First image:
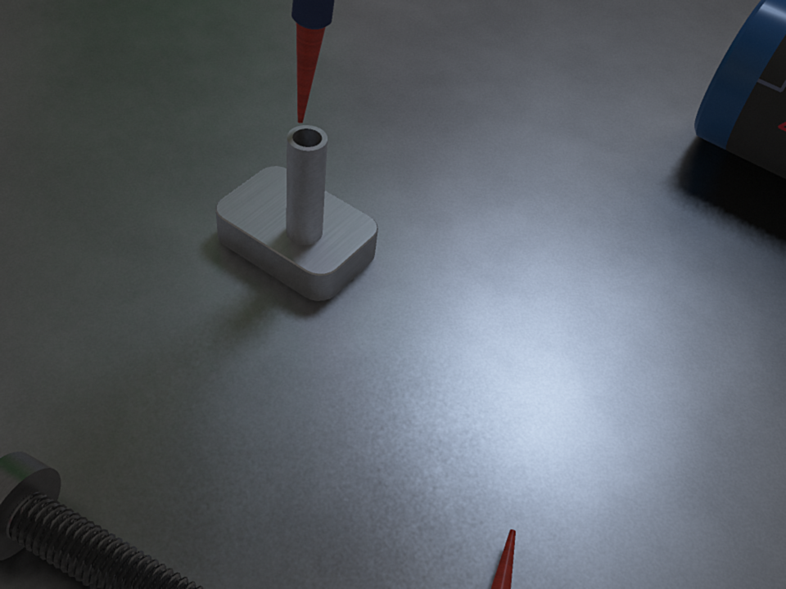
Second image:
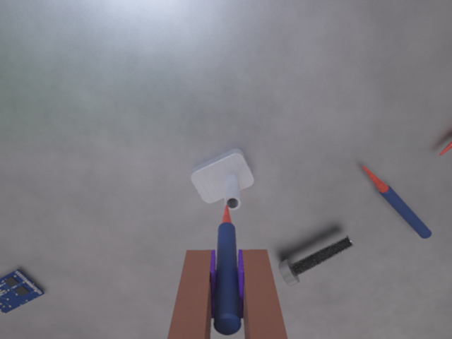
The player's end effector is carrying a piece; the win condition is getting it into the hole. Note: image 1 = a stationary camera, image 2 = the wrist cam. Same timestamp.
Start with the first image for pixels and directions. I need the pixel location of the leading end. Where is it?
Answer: (300, 121)
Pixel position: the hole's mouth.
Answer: (307, 137)
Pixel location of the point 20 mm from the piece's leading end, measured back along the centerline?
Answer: (307, 57)
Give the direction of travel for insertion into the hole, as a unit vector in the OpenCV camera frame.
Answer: [-0.10, 0.66, 0.75]
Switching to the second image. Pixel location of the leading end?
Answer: (226, 205)
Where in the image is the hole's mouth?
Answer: (232, 203)
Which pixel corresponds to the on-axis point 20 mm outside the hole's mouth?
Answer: (233, 219)
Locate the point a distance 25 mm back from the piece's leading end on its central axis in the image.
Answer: (226, 224)
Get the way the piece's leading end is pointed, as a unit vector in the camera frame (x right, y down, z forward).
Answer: [0.00, -0.32, 0.95]
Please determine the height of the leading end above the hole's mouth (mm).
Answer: 2.6
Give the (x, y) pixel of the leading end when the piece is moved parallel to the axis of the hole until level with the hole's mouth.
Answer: (226, 203)
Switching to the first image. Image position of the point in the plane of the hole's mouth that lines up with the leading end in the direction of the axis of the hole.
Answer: (300, 129)
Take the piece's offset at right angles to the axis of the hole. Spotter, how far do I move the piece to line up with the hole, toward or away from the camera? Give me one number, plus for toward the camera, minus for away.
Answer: +3.6 mm
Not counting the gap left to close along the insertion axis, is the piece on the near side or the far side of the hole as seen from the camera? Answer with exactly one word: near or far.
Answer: far
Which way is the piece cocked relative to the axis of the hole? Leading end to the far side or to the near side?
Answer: Near side
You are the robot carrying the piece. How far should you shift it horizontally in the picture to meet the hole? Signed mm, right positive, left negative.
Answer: +2.0 mm
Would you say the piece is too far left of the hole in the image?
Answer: Yes
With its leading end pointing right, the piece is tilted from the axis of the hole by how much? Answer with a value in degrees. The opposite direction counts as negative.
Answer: -4.2
